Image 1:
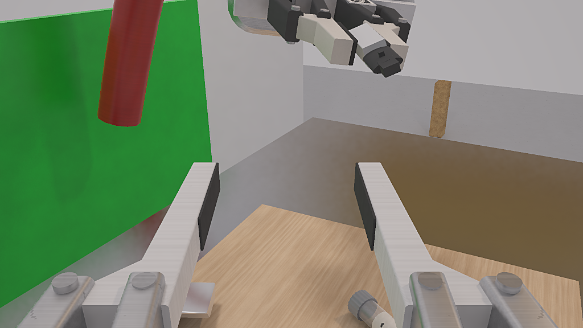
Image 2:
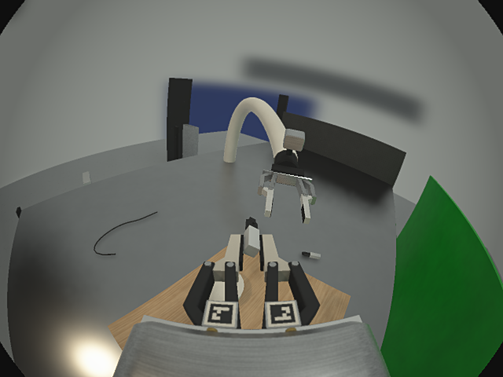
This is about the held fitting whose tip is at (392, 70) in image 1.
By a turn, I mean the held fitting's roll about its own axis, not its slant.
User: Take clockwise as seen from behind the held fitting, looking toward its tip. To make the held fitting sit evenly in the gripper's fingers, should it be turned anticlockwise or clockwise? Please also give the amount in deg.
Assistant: anticlockwise, 30.0 degrees

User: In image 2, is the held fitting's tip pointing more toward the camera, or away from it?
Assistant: away
